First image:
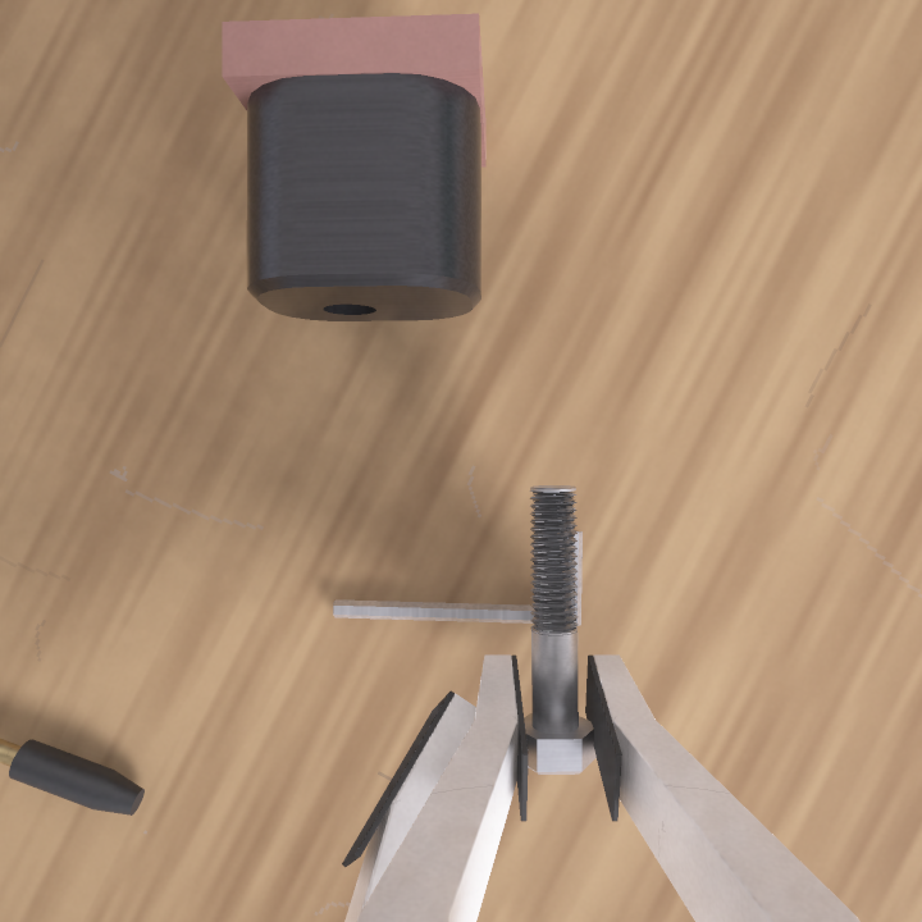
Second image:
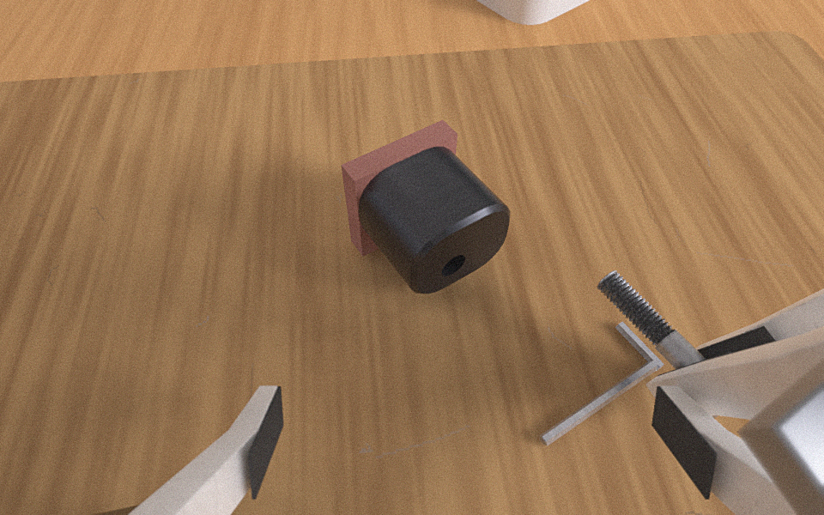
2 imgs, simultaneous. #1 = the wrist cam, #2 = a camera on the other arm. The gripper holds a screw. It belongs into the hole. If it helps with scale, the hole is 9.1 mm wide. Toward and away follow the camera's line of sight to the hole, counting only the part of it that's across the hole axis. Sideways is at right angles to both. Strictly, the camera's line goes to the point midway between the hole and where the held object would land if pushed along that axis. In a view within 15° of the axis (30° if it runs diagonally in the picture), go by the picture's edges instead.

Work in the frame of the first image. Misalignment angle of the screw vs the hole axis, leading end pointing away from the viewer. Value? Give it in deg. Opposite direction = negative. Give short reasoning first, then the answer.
Leading end at (553, 486)
30 mm back along its center line: (554, 665)
If it were straight, that would be at (553, 668)
The difference has a component of 2.6 px away from the viewer
At about 1.58 px/mm, that's 2.6 / 1.58 = 1.6 mm
Its rear end leans asin(1.6 / 30) = 3° that way, so its leading end points toward the viewer
Final answer: -3
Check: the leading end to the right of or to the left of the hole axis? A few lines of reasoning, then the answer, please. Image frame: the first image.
Leading end at (553, 486), hole at (349, 309)
Gap along the axis ≈ 30.3 mm
Pushed straight in, it lands at (552, 304)
Its miss has a component of 202.5 px to the right
Scale that way ≈ 5.92 px/mm
Offset = 202.5 / 5.92 = 34.2 mm
Final answer: right
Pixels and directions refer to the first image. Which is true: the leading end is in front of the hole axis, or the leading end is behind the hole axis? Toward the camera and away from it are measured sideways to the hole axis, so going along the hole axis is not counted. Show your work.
The first image: leading end at (553, 486), hole at (349, 309)
The second image: leading end at (606, 278), hole at (453, 265)
Let g be the gap along the axis, d the offset away from the first image's camera, and s the offset to the right in the first image
s ≈ 34.2 mm
In the first image it looks 28.0 mm out along the axis: 0.98 g + 0.2 d - 0.02 s = 28.0
In the second image it looks 32.1 mm across the axis (right is positive): -0.49 d + 0.87 s = 32.1
Solving: g = 30.2 mm, d = -4.8 mm
Final answer: in front
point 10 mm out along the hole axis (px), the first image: (349, 368)
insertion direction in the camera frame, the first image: [0.00, -1.00, 0.02]
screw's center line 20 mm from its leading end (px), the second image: (656, 329)
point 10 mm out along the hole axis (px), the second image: (473, 288)
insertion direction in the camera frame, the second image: [-0.55, -0.67, 0.50]
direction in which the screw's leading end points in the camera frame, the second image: [-0.56, -0.70, 0.45]
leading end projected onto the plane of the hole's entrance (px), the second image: (539, 214)
